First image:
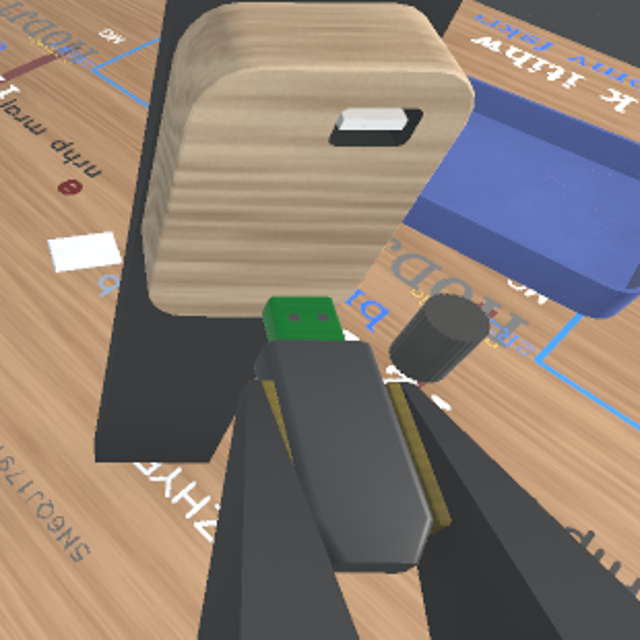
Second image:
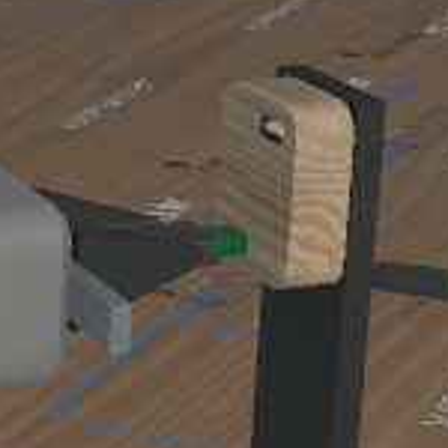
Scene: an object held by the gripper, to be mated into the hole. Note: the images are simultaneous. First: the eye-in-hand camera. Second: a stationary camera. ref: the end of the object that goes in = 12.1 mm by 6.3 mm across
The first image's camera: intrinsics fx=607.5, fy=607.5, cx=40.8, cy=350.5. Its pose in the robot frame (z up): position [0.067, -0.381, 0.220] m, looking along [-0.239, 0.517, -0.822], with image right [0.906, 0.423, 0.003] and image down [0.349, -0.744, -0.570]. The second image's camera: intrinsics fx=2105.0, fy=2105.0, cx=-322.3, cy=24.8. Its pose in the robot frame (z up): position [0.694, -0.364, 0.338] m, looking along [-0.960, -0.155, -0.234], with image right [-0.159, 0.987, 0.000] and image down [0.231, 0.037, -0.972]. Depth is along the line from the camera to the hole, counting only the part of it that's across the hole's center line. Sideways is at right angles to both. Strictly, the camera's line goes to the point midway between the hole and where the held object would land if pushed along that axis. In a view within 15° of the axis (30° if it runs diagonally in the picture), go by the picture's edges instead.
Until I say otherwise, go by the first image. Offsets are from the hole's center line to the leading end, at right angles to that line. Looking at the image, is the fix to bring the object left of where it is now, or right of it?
The fix is to bring it right.
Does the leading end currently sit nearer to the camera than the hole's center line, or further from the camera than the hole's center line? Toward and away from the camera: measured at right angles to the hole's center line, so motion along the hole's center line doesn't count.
further
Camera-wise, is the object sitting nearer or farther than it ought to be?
farther
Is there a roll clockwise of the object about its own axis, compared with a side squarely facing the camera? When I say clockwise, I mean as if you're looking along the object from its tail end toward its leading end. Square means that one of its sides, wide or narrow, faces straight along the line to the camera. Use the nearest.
yes
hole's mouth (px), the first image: (374, 127)
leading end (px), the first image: (296, 306)
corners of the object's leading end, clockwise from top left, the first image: (269, 295), (334, 295), (321, 316), (259, 315)
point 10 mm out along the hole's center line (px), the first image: (395, 170)
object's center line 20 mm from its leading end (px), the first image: (322, 396)
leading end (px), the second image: (238, 239)
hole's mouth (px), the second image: (271, 129)
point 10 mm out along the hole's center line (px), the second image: (241, 132)
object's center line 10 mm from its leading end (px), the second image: (207, 242)
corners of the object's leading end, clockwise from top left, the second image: (228, 222), (249, 235), (247, 255), (227, 242)
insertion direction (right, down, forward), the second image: [0.97, -0.06, 0.25]
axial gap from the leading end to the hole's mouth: 0.0075 m
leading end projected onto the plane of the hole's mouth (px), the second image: (260, 236)
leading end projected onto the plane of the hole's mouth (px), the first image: (287, 276)
